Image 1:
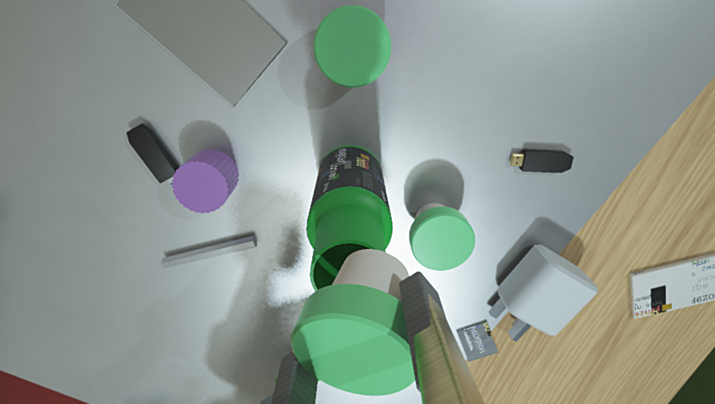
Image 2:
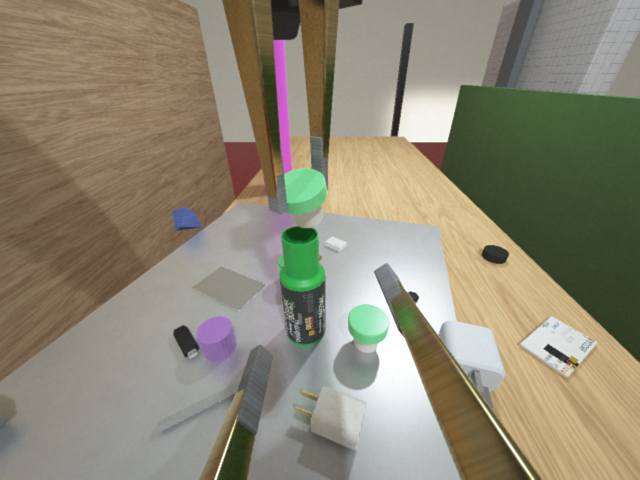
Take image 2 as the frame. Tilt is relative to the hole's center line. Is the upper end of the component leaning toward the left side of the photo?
Yes

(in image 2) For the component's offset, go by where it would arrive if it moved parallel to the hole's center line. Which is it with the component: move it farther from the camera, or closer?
Move it closer to the camera, 8.9 mm.

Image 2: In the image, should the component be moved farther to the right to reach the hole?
No

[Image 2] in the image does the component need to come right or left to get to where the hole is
left

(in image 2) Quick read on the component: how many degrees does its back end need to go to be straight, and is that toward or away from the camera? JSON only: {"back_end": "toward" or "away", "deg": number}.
{"back_end": "away", "deg": 17}
